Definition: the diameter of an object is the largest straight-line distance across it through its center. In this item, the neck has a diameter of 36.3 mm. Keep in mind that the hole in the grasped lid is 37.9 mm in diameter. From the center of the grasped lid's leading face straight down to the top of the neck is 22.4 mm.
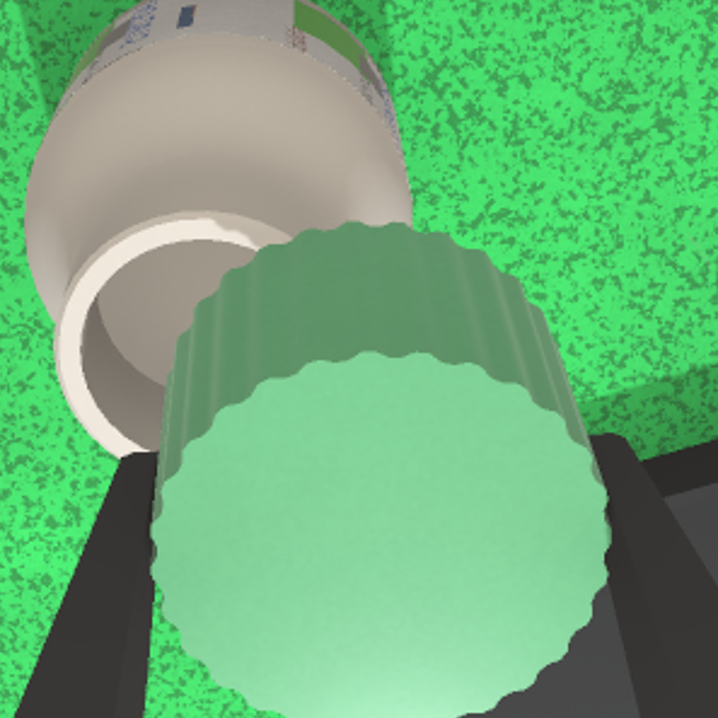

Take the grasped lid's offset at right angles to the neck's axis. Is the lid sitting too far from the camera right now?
No
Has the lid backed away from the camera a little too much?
No
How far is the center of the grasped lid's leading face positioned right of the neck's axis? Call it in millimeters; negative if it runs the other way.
18
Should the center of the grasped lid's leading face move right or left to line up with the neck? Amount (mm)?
left, 18 mm
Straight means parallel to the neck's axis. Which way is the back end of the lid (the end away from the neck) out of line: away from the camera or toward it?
Away from the camera
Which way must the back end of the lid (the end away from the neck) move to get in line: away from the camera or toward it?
Toward it
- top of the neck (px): (204, 354)
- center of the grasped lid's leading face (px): (365, 402)
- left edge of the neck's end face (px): (59, 352)
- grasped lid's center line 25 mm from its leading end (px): (380, 537)
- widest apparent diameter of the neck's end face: 290 px
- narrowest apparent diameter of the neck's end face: 261 px
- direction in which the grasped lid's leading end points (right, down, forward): [-0.03, -0.43, 0.90]
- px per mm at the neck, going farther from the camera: 7.6
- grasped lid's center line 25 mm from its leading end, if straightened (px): (375, 524)
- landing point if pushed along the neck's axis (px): (357, 317)
